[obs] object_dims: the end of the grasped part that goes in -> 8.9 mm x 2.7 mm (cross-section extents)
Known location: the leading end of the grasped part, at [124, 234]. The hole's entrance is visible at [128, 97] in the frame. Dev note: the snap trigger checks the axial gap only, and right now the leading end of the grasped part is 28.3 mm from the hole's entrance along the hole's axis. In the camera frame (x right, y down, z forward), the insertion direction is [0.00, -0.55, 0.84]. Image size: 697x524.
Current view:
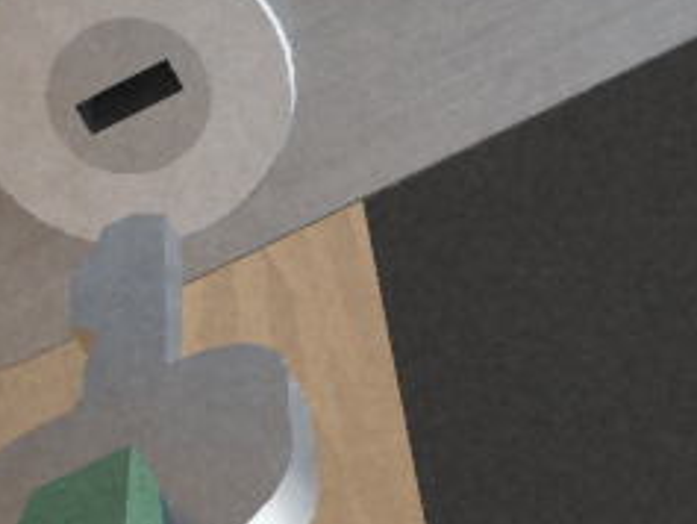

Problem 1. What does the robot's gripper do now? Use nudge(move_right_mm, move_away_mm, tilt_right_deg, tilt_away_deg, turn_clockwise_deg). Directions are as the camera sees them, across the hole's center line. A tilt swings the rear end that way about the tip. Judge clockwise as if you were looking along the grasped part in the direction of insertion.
nudge(0.1, 0.0, 0, 0, 0)
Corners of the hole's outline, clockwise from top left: [73, 105], [166, 58], [184, 89], [91, 135]
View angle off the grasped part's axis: 25 degrees
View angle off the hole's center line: 22 degrees
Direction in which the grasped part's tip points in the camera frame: [0.00, -0.55, 0.84]
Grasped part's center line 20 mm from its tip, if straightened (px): [121, 351]
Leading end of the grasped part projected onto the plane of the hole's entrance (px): [128, 97]
